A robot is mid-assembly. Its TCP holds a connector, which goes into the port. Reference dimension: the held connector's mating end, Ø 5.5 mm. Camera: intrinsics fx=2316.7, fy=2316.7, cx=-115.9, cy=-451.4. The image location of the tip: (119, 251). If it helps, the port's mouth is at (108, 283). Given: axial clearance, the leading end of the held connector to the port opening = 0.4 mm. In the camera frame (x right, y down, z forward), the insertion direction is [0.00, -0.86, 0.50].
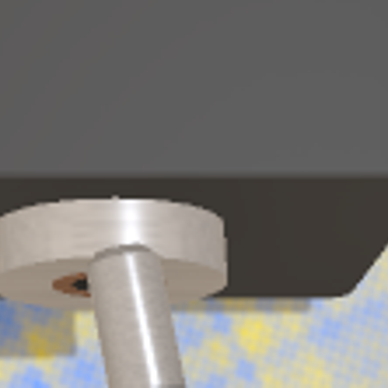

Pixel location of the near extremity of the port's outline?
(107, 275)

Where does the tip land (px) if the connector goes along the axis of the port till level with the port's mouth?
(119, 244)

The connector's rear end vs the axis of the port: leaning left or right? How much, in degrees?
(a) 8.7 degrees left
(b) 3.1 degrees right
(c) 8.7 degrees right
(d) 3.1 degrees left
c

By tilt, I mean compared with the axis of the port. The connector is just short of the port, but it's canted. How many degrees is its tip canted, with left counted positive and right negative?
+8.7°

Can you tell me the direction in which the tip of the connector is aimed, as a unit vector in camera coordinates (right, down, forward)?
[-0.15, -0.86, 0.49]

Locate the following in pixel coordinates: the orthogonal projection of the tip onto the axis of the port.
(108, 289)

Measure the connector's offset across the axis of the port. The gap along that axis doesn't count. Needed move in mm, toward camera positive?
-12 mm

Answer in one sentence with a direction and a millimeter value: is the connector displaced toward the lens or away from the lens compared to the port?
It is displaced 12 mm toward the lens.

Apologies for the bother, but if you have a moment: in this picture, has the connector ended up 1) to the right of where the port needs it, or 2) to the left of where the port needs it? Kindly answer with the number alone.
1

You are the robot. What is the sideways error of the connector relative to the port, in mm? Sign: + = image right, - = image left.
+1 mm

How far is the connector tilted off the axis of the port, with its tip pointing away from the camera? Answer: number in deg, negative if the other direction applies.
-1.3
